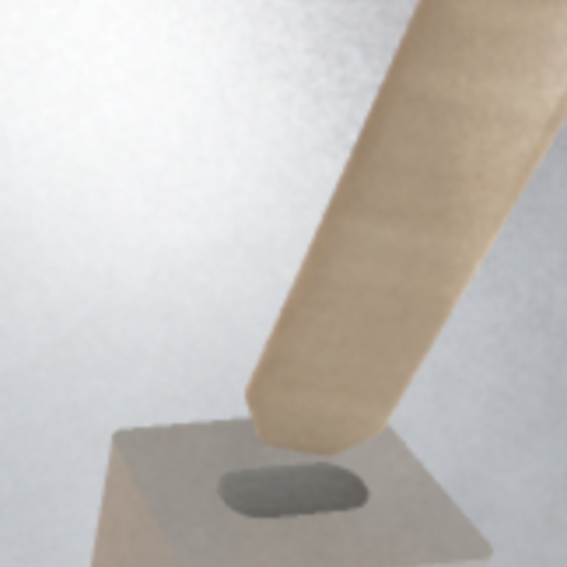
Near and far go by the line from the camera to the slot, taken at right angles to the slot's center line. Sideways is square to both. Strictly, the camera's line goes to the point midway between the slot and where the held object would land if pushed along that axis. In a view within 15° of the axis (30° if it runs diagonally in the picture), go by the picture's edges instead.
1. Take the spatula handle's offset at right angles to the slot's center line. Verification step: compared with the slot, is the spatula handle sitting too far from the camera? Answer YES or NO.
YES

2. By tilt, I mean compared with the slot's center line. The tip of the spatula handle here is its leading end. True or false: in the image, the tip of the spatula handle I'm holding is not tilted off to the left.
False

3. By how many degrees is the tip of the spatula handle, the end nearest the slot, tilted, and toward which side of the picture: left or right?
8° to the left

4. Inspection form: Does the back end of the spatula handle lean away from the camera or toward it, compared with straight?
The back end leans 12° toward the camera.

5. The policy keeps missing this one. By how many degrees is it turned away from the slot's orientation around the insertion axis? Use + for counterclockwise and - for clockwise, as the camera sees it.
-18°

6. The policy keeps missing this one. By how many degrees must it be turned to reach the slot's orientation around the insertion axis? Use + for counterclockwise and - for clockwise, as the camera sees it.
18°
